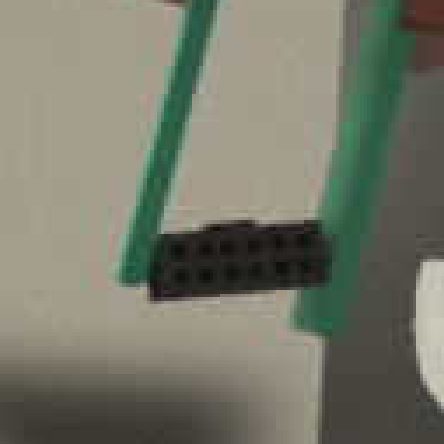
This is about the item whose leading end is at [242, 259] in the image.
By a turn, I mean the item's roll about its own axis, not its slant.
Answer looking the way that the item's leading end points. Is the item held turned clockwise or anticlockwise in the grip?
clockwise
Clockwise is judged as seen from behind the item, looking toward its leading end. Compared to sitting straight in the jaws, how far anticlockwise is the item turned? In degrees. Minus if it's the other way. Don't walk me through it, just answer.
-20.0
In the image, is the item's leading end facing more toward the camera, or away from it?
toward
